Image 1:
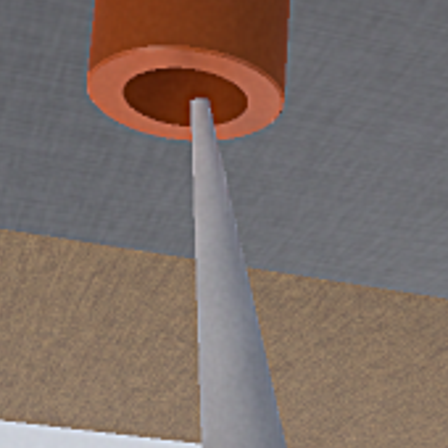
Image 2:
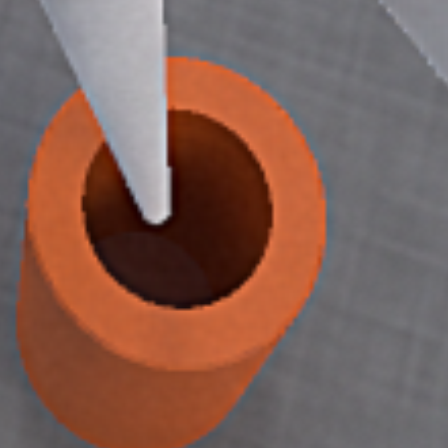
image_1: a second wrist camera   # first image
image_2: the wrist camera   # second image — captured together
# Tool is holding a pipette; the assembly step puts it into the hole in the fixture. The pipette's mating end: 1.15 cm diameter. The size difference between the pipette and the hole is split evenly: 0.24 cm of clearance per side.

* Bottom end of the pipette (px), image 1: (199, 100)
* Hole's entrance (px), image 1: (185, 98)
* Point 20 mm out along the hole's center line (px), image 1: (173, 243)
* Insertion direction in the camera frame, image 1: [0.05, -0.96, 0.28]
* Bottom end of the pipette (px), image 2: (155, 210)
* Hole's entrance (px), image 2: (177, 206)
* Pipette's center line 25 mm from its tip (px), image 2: (119, 61)
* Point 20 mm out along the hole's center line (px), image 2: (198, 147)
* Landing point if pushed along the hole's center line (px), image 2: (155, 211)
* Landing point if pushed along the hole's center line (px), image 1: (199, 97)

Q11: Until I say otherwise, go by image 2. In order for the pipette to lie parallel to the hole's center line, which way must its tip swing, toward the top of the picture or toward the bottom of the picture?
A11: Up

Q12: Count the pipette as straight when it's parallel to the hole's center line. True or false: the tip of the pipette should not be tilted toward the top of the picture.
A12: False

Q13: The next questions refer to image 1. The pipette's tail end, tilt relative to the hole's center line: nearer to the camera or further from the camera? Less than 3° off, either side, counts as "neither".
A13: Further

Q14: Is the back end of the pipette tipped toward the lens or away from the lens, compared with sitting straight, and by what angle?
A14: Away from the lens, 11.8°

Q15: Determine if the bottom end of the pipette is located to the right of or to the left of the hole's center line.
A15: Right

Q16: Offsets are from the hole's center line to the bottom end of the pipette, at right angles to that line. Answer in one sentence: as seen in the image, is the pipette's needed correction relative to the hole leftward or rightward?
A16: Its needed correction is leftward.
